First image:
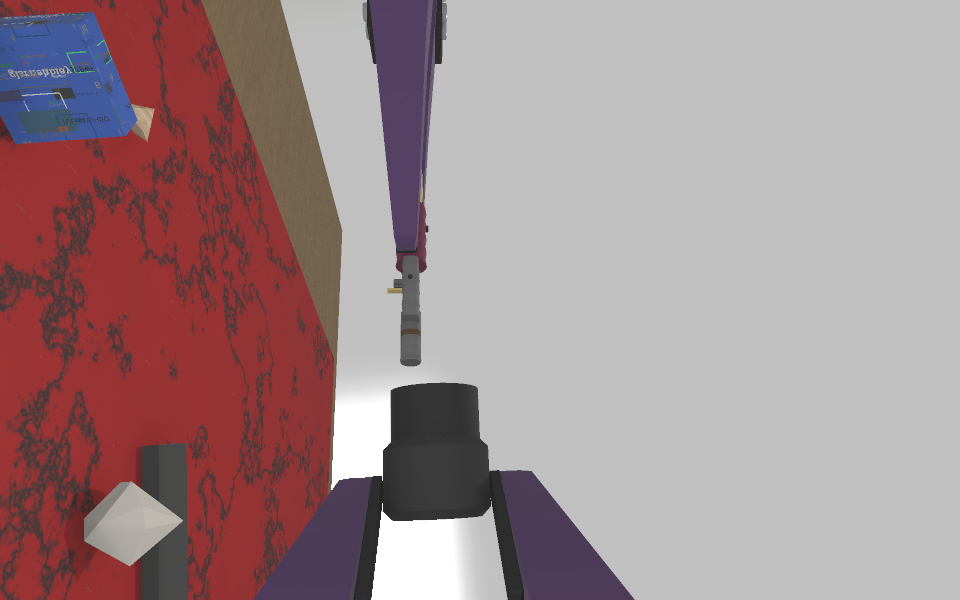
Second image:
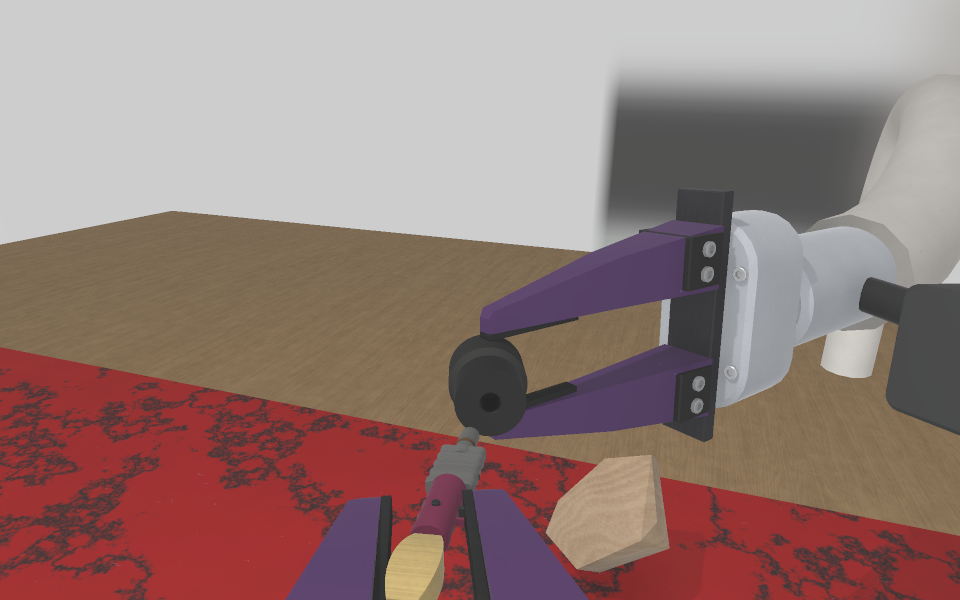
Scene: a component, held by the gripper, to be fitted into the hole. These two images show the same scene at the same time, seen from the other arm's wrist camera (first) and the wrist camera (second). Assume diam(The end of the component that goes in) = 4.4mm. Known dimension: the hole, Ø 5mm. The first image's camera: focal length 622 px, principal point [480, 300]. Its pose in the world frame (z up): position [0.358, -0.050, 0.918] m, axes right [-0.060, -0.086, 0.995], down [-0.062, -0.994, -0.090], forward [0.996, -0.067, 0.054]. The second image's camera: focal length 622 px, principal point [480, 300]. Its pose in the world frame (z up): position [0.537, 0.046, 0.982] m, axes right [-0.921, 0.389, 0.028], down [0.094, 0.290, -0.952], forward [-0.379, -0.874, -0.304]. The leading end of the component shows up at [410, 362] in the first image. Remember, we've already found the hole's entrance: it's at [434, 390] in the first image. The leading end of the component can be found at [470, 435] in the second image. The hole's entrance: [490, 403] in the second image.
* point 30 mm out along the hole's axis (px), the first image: [430, 250]
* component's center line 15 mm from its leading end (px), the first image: [411, 299]
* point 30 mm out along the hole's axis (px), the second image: [498, 467]
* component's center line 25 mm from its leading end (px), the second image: [447, 493]
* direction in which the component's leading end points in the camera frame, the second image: [0.16, -0.24, 0.96]
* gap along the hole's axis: 7 mm
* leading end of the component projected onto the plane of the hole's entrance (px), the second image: [469, 422]
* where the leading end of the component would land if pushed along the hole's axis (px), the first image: [411, 395]
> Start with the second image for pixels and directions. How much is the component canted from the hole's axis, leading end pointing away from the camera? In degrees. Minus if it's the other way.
1.3
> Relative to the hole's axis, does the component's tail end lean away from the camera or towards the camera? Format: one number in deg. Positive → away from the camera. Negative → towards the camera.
-1.3
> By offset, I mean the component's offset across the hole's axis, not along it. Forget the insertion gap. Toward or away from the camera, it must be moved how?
Toward the camera
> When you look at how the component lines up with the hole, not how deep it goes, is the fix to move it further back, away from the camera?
No
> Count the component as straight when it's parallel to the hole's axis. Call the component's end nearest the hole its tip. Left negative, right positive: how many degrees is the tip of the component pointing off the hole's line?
11.3°
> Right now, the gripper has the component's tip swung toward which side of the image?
Right
